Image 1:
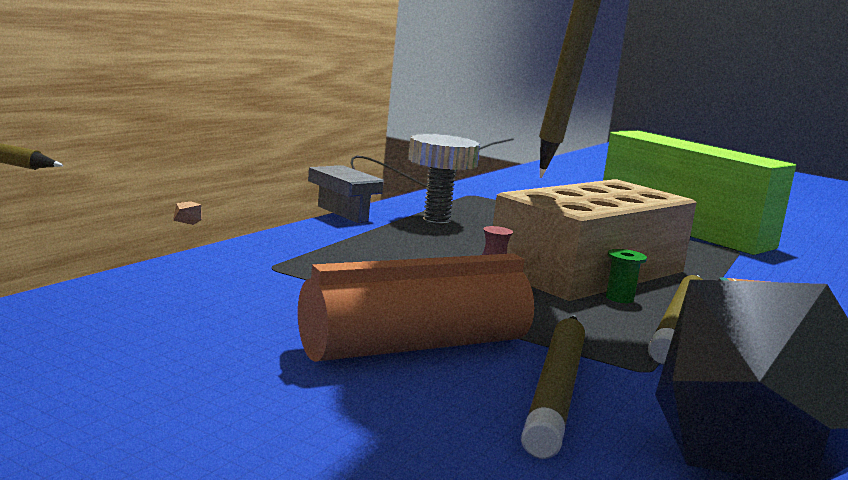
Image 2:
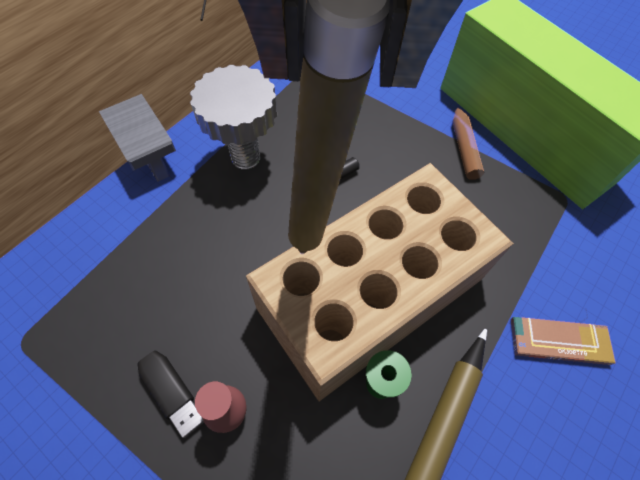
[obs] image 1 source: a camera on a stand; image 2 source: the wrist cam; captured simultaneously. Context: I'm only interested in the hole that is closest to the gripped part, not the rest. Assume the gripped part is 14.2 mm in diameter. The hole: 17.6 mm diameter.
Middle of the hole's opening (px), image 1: (541, 195)
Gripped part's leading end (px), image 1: (540, 177)
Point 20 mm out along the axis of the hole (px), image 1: (546, 161)
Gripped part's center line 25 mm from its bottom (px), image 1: (551, 137)
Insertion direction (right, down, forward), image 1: [-0.10, 0.96, 0.27]
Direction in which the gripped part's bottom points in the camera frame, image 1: [-0.20, 0.90, 0.39]
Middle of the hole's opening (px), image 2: (301, 277)
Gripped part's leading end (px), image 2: (302, 253)
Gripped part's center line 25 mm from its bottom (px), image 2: (305, 234)
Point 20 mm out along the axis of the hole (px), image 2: (300, 258)
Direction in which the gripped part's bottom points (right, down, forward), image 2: [-0.09, 0.35, 0.93]
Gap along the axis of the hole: 9 mm
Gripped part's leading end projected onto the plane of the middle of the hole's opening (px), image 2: (302, 261)
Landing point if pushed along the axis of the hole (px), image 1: (538, 192)
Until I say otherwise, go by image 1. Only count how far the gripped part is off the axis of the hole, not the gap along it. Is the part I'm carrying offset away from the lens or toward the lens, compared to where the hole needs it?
It's offset away from the lens.
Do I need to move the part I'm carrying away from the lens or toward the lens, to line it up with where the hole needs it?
I need to move it toward the lens.
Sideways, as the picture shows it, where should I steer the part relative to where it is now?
Further right
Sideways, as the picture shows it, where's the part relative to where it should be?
Too far left
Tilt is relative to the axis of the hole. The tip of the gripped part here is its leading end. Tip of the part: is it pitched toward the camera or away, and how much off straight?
Away, 7°
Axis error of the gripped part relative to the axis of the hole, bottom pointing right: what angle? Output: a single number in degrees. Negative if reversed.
-7
